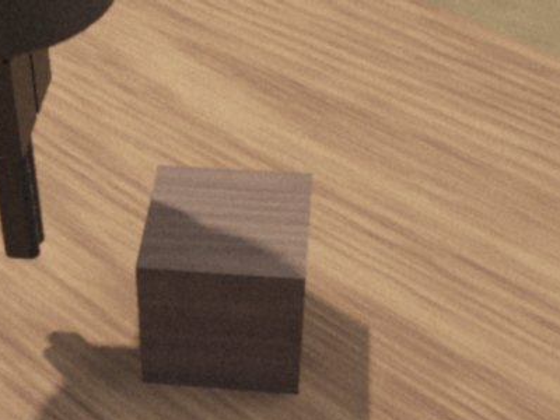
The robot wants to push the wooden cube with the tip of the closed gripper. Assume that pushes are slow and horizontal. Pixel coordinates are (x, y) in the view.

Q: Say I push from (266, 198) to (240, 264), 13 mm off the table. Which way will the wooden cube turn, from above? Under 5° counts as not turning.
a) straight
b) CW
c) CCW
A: a
